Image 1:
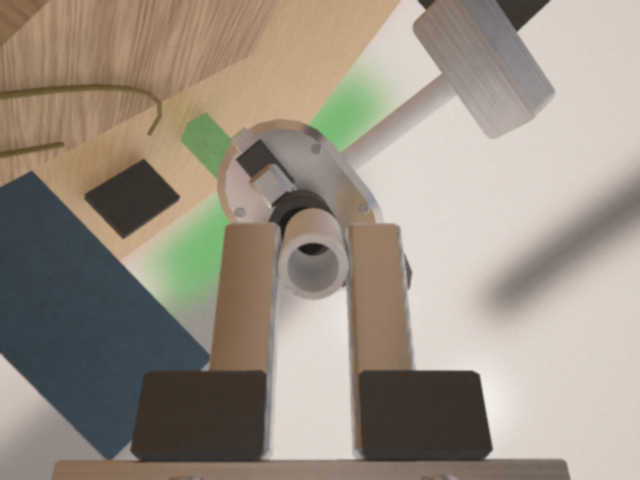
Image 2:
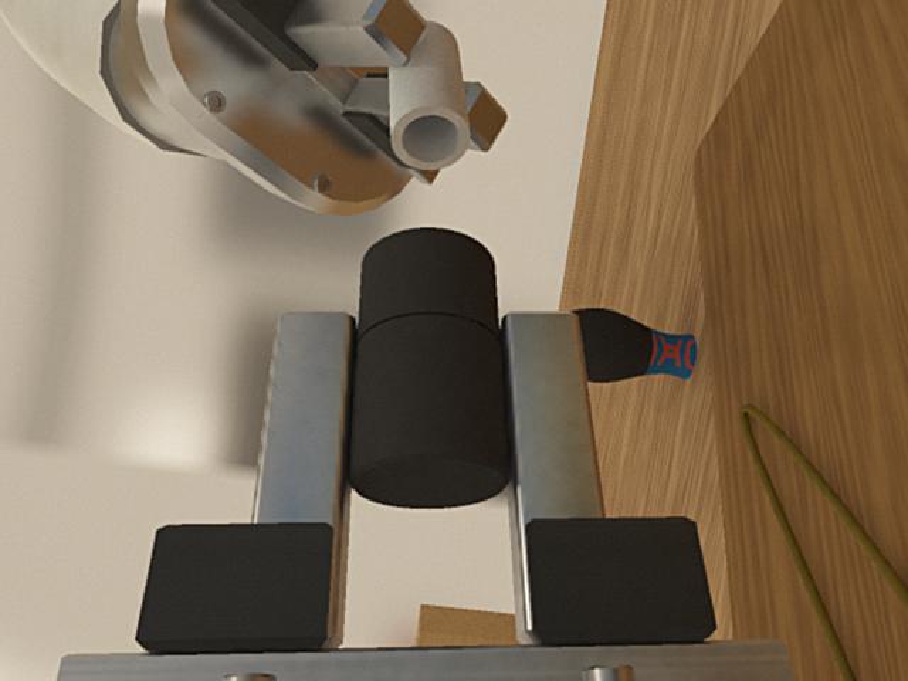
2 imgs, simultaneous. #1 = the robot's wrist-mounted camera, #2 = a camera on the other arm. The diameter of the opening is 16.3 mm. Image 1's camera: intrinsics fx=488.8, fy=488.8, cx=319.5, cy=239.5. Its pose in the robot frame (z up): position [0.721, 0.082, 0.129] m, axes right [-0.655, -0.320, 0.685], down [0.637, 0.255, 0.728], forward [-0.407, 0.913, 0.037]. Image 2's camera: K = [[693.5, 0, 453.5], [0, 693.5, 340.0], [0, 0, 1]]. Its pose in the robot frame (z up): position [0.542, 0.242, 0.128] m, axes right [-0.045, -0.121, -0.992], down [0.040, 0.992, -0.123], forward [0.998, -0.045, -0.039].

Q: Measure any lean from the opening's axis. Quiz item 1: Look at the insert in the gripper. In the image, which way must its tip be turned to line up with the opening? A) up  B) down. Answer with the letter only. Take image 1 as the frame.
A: B
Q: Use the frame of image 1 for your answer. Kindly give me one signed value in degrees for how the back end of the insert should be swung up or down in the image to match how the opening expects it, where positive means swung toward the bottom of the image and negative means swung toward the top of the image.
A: -5°
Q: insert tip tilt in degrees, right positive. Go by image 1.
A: 2
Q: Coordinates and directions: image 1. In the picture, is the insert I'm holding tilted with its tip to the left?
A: No
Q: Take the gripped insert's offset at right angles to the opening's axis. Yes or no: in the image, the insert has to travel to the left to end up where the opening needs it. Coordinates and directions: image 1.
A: Yes
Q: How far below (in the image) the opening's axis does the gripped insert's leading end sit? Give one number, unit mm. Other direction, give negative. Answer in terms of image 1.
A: -2.8
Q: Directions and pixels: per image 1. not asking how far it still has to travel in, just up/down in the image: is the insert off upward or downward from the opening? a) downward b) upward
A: b
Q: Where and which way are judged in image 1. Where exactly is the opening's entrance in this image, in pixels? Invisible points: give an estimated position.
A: (302, 232)
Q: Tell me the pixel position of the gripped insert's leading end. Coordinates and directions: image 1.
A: (313, 236)
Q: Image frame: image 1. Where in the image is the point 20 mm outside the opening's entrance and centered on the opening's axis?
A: (303, 242)
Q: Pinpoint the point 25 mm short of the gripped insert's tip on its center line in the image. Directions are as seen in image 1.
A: (313, 263)
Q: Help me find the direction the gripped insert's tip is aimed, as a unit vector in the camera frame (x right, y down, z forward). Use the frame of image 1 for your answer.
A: [-0.01, -0.24, 0.97]
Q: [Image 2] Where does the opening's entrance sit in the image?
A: (428, 269)
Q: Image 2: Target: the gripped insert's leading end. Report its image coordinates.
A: (430, 139)
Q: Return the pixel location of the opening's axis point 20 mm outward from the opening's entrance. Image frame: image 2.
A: (428, 182)
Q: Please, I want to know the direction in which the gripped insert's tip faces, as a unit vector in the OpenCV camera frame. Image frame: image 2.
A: [0.07, 0.82, -0.57]
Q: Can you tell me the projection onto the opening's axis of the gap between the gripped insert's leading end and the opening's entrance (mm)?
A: 27.0 mm
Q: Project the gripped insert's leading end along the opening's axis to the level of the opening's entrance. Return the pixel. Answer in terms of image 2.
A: (431, 255)
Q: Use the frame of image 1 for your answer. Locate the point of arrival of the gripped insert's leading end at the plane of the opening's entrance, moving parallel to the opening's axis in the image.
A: (310, 223)
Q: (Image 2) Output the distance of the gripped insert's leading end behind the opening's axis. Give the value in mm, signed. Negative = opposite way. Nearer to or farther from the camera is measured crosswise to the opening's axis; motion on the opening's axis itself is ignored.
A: -3.8
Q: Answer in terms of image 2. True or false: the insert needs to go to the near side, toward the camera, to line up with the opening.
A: False
